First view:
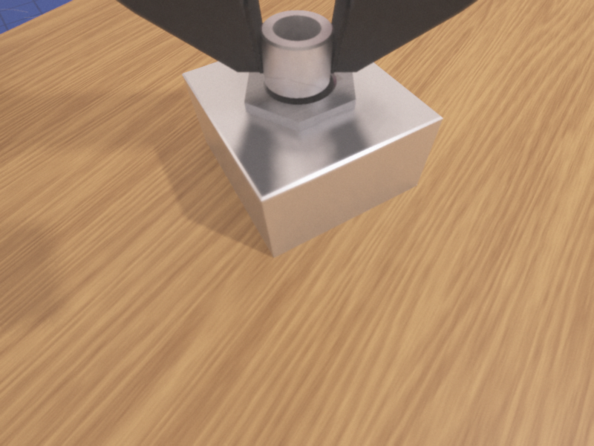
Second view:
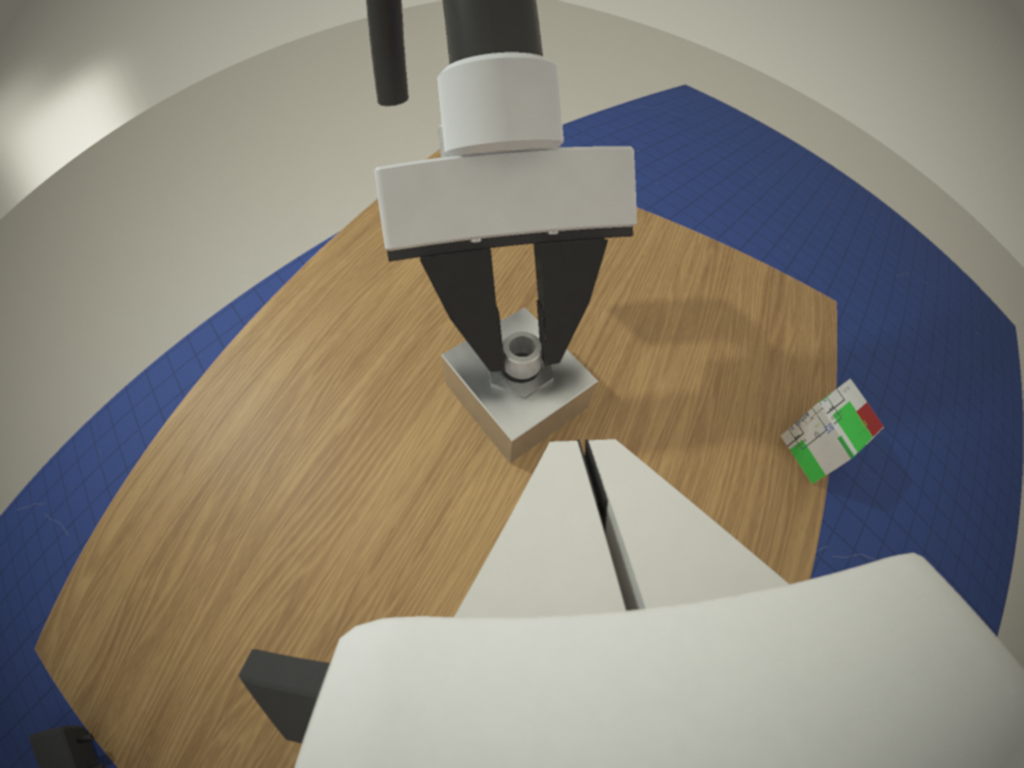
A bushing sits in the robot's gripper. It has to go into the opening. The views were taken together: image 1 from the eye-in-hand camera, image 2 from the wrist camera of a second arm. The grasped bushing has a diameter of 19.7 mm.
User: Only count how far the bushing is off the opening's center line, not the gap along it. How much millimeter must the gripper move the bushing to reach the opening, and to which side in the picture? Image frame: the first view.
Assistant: 0.9 mm to the right

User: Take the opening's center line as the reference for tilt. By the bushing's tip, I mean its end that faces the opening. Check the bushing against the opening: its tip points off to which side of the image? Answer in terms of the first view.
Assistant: Left

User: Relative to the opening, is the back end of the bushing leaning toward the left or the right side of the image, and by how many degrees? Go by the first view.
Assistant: Toward the right side, 3 degrees

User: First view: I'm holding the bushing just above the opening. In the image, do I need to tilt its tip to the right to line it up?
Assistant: Yes
